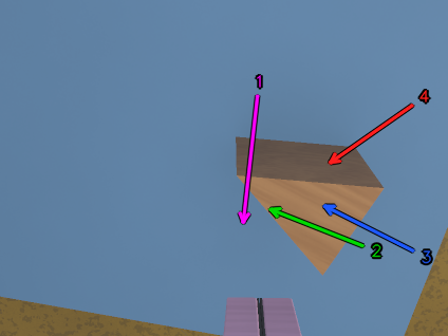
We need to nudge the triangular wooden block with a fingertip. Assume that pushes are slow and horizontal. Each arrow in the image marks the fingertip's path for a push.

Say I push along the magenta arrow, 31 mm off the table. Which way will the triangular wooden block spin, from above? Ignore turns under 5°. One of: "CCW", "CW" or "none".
CCW
